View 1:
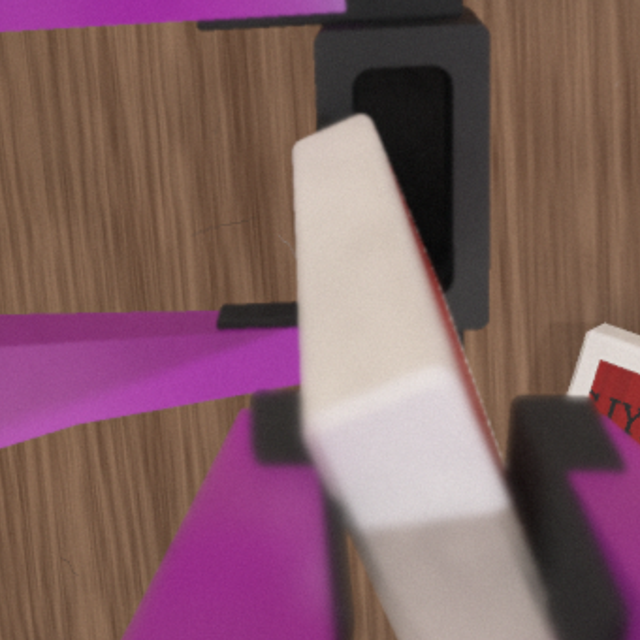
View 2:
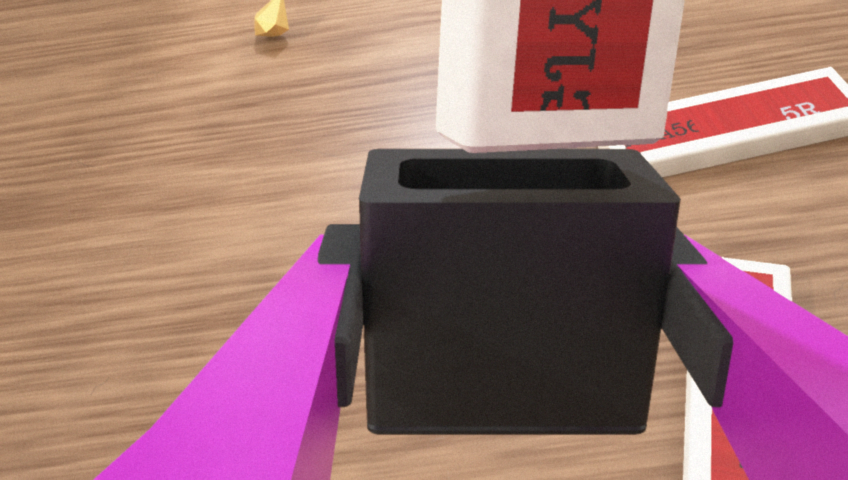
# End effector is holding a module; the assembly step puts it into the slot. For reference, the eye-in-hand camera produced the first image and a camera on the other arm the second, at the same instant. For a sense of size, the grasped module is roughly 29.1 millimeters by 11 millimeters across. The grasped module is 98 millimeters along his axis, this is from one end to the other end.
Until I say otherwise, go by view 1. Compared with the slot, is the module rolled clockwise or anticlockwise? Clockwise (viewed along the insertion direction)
Anticlockwise
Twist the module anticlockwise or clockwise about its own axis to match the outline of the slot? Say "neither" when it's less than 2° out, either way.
Clockwise
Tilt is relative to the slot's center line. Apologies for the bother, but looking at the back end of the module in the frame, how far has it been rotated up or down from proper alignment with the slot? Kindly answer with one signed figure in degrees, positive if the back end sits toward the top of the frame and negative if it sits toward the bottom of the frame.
-2°
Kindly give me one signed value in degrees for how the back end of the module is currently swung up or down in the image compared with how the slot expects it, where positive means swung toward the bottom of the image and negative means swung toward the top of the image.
+2°
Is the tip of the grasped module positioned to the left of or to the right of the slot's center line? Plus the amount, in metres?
0.0044 m left
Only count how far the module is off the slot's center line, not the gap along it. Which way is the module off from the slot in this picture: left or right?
left
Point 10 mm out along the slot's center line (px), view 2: [514, 102]
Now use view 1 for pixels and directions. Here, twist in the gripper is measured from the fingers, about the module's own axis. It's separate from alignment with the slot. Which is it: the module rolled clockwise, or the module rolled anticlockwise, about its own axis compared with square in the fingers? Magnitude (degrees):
25° anticlockwise
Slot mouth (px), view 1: [404, 185]
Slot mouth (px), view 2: [511, 172]
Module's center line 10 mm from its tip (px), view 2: [557, 62]
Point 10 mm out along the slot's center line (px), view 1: [405, 199]
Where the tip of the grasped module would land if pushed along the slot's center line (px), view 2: [546, 184]
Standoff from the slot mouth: 0.0061 m
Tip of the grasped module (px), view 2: [549, 140]
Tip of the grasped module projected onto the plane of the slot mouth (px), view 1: [370, 218]
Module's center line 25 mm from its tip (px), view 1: [382, 280]
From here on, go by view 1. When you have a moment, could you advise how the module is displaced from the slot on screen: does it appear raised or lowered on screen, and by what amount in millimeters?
Lowered, 4.5 mm
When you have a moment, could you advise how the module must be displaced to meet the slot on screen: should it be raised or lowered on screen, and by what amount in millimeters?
Raised, 4.5 mm
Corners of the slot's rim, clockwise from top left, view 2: [399, 158], [612, 158], [635, 189], [397, 189]
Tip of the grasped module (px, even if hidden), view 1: [370, 227]
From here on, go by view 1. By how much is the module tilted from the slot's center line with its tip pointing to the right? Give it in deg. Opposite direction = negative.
-4
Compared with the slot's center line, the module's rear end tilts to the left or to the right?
Right
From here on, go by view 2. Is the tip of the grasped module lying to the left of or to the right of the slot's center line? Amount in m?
0.0049 m right
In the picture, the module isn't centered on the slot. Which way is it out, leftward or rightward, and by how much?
Rightward, 4.9 mm
